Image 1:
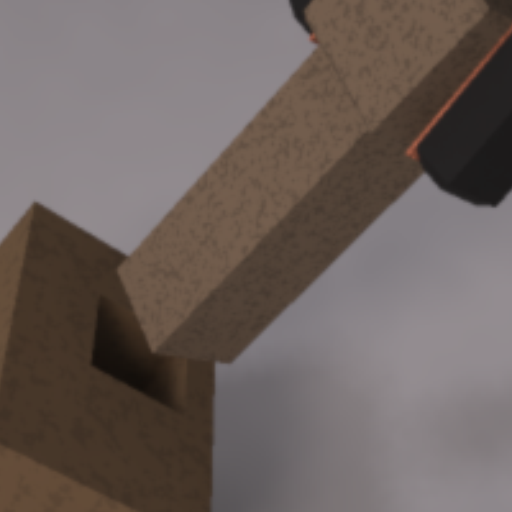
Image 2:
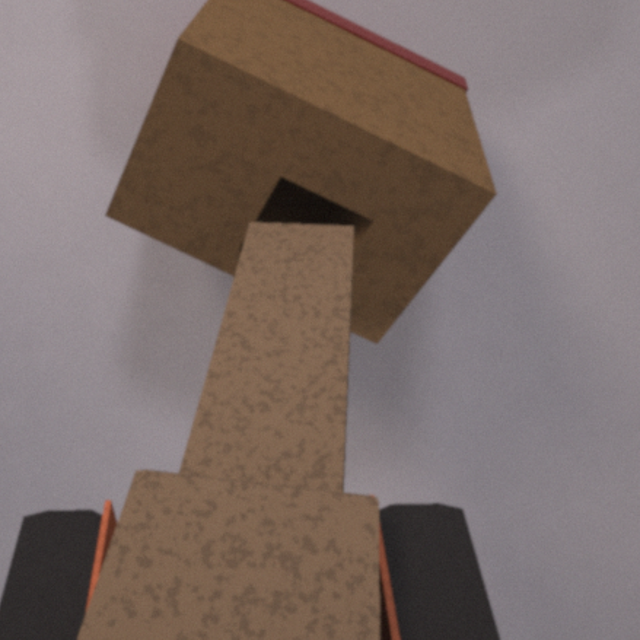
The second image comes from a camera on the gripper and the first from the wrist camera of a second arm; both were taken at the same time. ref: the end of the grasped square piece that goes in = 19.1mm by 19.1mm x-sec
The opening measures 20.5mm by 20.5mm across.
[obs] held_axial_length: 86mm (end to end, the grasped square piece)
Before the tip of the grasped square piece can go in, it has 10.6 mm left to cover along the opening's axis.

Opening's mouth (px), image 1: x=141, y=354
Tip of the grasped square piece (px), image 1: x=174, y=317
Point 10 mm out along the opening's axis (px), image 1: x=173, y=321
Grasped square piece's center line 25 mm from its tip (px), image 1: x=257, y=230
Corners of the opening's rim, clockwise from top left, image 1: x=99, y=294, x=188, y=344, x=184, y=416, x=90, y=365
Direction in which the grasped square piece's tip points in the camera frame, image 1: [-0.65, 0.59, 0.48]
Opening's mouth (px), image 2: x=303, y=236
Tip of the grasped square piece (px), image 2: x=301, y=266
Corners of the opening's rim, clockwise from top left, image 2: x=280, y=176, x=373, y=221, x=324, y=292, x=238, y=251
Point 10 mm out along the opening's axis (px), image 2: x=299, y=264
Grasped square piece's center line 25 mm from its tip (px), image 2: x=288, y=355
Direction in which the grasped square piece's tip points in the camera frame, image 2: [0.20, -0.50, 0.84]
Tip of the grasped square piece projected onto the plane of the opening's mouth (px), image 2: x=306, y=236
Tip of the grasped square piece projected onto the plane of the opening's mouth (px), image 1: x=140, y=352
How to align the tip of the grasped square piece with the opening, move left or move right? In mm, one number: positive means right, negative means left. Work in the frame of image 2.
-1
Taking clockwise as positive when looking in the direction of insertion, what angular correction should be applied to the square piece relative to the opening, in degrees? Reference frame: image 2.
28°
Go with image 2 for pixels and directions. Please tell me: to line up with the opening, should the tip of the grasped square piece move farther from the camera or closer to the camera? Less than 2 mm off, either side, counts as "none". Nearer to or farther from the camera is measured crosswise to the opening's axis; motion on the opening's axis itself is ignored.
none
